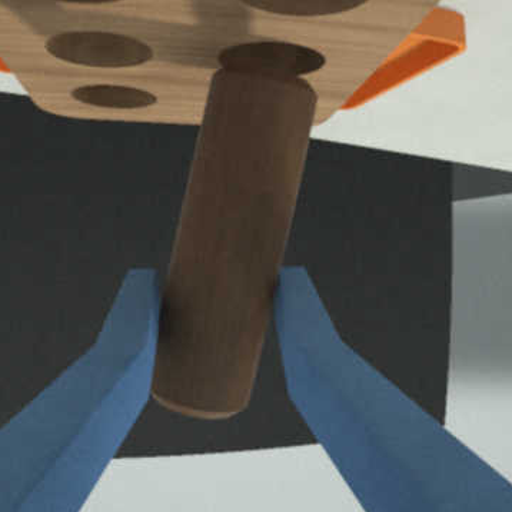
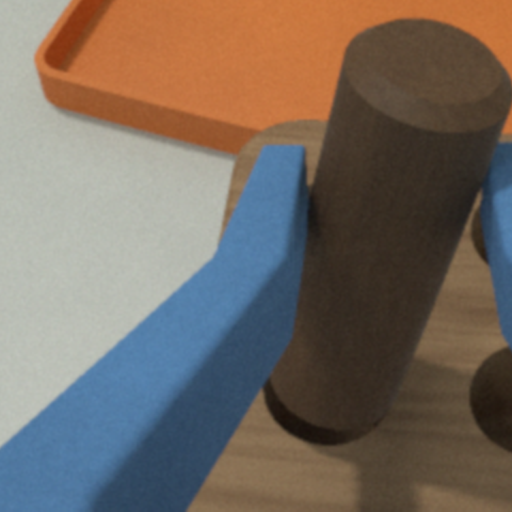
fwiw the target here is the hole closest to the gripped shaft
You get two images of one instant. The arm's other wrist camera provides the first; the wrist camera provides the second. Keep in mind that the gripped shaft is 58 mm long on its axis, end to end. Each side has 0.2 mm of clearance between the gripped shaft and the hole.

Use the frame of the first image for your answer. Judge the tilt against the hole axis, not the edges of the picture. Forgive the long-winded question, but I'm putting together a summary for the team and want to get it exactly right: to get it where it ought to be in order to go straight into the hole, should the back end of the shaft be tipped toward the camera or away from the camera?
Toward
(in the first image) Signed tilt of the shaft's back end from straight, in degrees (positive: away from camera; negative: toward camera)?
+8.7°
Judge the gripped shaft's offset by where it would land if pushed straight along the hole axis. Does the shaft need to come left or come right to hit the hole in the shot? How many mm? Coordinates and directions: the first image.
Right, 1 mm
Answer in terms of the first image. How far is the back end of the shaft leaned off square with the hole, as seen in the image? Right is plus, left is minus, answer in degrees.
-10.6°
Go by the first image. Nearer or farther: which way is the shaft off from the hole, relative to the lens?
Nearer
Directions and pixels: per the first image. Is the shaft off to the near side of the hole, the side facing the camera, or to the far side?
near
